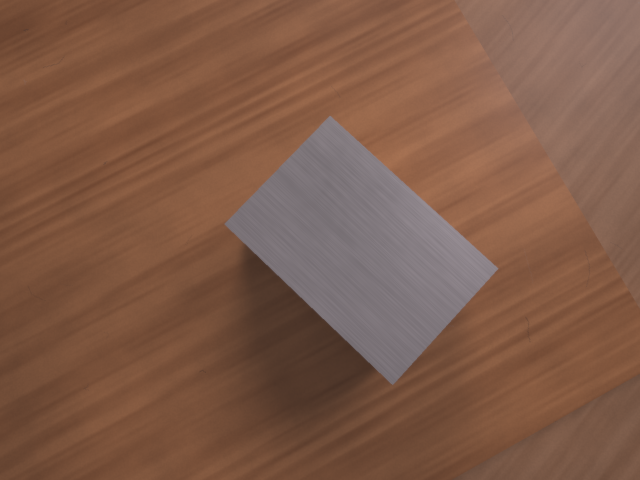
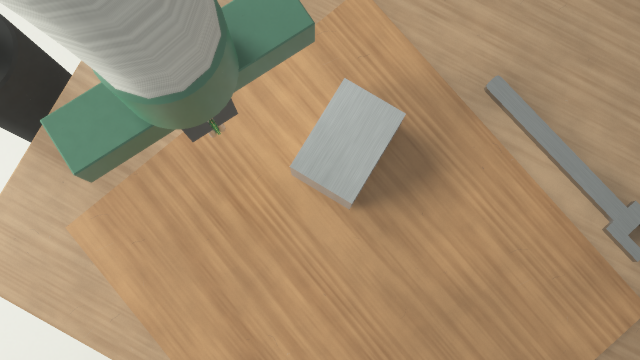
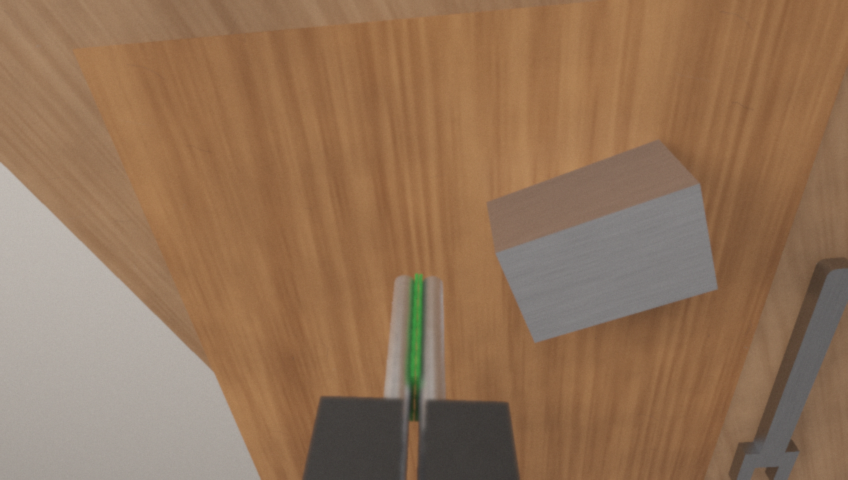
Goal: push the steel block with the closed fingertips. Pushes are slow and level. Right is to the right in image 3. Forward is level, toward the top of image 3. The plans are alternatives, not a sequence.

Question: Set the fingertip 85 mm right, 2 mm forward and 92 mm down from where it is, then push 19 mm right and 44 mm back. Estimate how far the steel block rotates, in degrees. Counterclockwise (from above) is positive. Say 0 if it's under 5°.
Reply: -32

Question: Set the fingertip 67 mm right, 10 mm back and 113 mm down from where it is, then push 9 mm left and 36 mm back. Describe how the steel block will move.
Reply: It slides, and turns counterclockwise by about 25° (seen from above).

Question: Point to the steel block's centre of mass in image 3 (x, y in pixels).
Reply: (595, 243)
